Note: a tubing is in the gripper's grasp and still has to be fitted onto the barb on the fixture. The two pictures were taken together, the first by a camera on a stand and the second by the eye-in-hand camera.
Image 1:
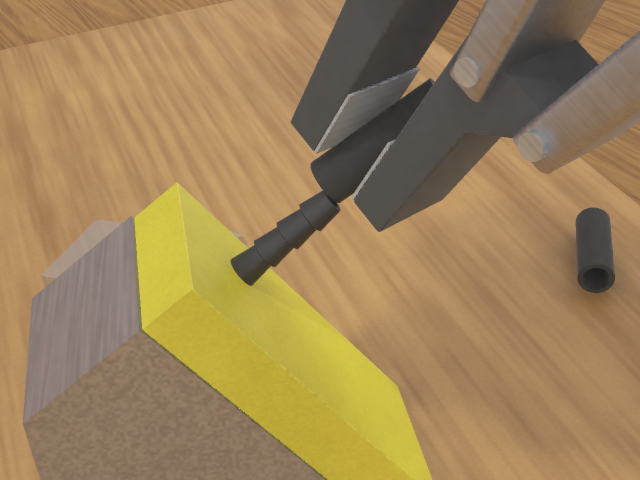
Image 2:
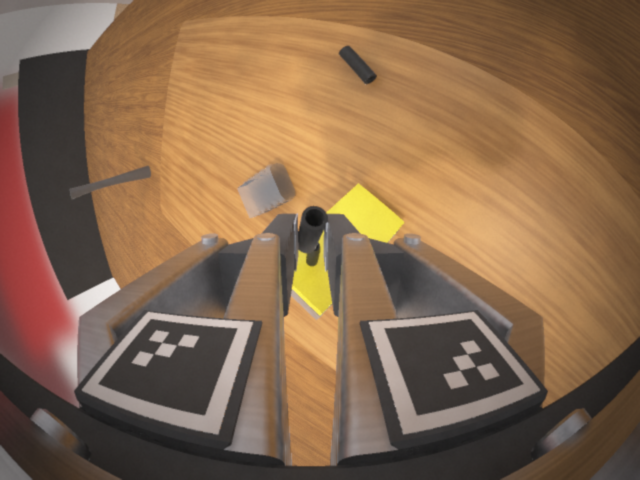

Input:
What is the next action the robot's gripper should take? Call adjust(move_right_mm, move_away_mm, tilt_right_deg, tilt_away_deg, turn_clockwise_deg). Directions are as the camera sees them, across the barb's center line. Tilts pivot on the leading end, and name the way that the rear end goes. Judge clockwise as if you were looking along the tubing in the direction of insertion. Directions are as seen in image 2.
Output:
adjust(3.8, -0.3, -5, 1, 0)
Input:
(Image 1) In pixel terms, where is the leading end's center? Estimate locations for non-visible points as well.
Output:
(324, 183)
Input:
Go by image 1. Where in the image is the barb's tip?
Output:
(332, 200)
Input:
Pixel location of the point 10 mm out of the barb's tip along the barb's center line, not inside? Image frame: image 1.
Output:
(373, 167)
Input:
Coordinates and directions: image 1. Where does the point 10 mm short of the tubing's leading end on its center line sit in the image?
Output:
(367, 153)
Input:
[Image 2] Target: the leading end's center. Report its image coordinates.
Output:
(306, 243)
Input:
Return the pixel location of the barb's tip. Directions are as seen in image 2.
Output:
(314, 245)
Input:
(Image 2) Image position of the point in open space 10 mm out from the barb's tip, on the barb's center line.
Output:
(316, 237)
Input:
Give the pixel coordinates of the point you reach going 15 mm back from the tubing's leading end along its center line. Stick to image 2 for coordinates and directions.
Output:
(310, 231)
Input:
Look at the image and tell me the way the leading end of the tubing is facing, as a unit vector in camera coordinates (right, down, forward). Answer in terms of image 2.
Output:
[-0.13, 0.34, 0.93]
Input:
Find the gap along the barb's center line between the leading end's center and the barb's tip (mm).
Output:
0.5
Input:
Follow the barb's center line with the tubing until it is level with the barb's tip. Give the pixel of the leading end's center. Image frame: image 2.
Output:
(306, 244)
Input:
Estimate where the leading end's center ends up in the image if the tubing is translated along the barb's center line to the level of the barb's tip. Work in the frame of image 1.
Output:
(322, 185)
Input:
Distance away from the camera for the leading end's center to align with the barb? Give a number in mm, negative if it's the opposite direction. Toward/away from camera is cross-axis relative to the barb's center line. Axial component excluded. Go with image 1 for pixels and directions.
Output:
-1.8
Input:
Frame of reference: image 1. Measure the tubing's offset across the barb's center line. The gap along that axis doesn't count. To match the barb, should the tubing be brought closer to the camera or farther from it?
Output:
Closer
